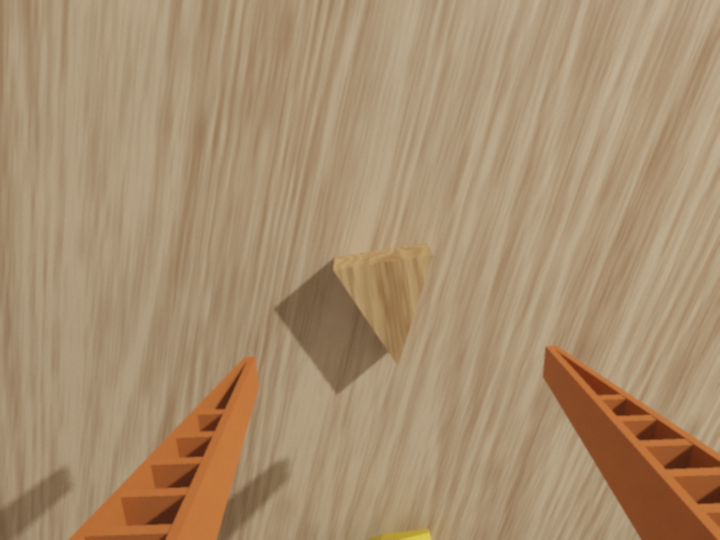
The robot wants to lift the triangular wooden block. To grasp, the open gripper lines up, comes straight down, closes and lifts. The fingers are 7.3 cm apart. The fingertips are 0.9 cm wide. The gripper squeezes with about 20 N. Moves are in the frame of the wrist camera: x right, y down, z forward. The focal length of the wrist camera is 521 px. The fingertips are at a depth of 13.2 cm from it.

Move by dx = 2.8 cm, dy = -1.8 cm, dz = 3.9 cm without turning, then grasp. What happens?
A finger hits the triangular wooden block on the way in.

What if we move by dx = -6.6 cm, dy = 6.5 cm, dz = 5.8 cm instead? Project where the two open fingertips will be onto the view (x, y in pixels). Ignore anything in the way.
(106, 520) and (306, 512)

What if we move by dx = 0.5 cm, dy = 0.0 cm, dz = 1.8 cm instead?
(288, 359) and (540, 350)
